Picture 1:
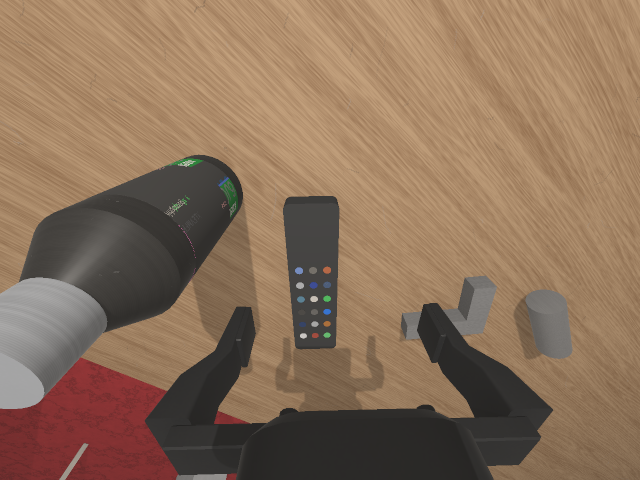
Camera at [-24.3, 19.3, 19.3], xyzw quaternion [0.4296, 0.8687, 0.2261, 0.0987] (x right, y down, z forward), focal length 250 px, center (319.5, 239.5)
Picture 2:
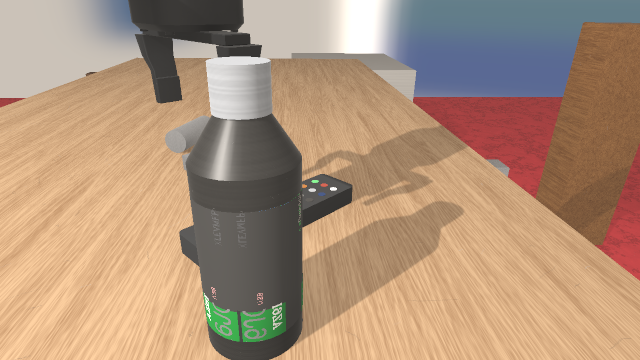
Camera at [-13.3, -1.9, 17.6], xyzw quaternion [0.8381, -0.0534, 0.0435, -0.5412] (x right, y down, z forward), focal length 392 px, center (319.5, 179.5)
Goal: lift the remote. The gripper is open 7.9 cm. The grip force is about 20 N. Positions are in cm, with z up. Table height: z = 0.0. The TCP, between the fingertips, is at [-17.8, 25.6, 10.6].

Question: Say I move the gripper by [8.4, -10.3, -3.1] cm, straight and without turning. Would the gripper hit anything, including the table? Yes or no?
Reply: Yes

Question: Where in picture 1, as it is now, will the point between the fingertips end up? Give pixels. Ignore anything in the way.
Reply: [104, 287]
